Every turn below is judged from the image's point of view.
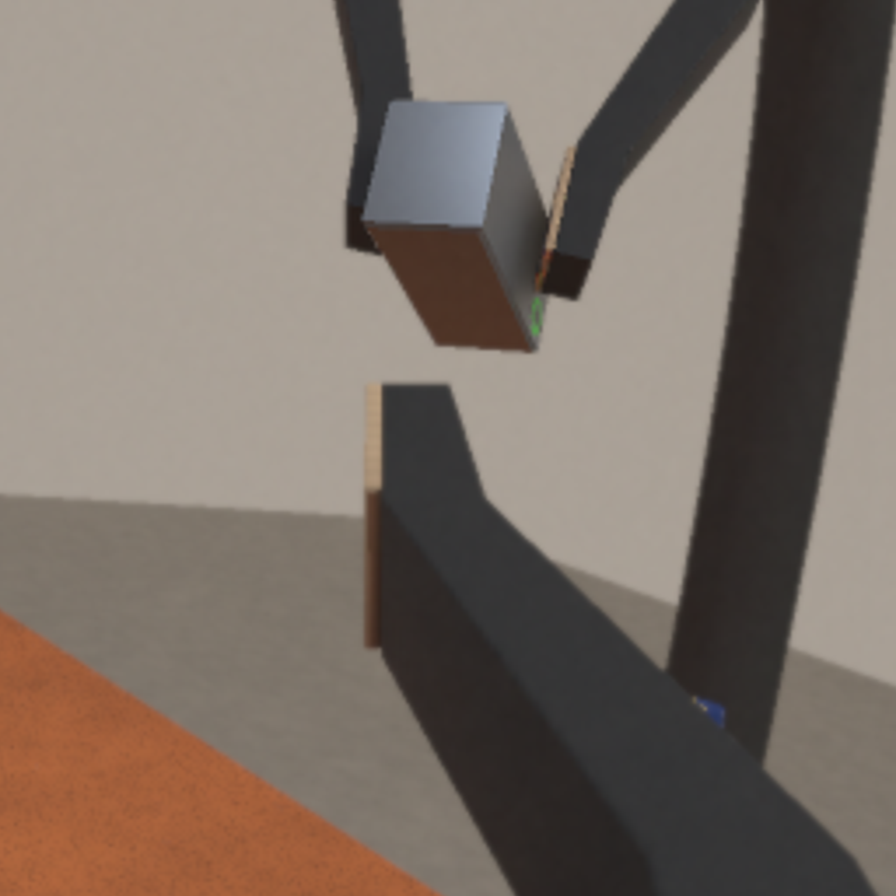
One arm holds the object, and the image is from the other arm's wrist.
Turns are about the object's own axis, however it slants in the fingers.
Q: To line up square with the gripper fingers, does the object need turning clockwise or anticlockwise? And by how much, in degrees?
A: 18° clockwise
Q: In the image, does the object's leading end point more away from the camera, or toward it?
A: toward
